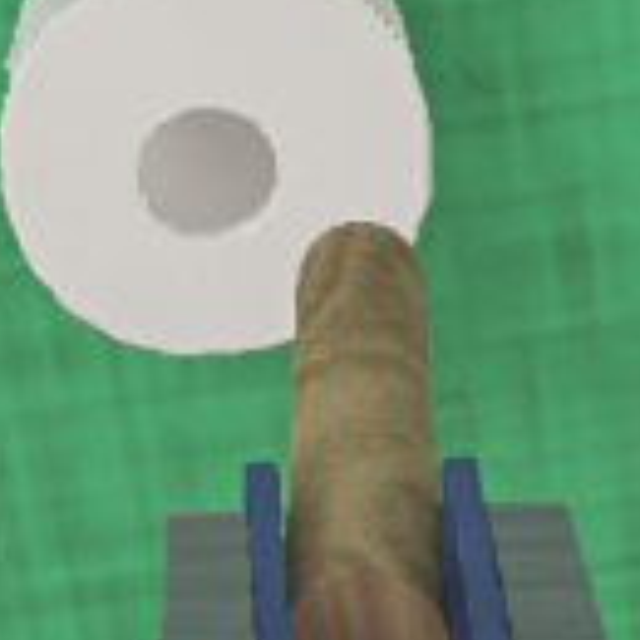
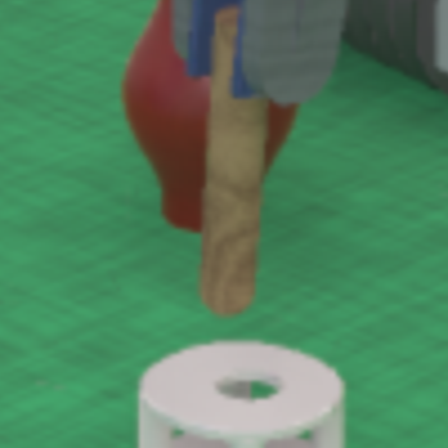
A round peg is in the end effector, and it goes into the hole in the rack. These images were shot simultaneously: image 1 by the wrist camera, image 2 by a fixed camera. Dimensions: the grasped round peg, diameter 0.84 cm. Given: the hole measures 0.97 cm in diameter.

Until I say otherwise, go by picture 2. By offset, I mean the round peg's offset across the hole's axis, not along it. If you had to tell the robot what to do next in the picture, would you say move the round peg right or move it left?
I'd say move it right.
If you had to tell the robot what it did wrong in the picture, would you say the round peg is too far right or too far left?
I'd say it's too far left.
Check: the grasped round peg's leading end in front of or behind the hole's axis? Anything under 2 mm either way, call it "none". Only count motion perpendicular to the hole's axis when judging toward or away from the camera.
behind
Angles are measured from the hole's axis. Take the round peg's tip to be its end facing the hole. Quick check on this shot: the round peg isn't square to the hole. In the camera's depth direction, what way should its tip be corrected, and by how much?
Toward the camera, 3°
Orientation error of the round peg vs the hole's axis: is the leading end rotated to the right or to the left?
left
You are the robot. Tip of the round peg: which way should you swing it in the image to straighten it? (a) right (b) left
a
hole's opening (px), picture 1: (208, 176)
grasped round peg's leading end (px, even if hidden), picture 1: (360, 258)
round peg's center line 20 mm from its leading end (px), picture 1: (362, 393)
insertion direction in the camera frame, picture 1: [-0.02, -0.40, 0.92]
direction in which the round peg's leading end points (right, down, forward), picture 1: [0.05, -0.41, 0.91]
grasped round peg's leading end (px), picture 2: (225, 312)
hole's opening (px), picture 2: (248, 384)
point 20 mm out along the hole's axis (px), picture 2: (249, 261)
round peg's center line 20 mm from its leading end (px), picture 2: (233, 193)
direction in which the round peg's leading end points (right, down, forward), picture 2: [-0.01, 0.89, 0.46]
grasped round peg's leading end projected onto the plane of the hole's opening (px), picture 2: (225, 355)
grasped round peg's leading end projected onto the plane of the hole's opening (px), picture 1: (352, 218)
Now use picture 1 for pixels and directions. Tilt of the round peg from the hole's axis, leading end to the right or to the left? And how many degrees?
4° right
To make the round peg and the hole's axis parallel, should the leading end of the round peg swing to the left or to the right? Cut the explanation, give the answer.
left
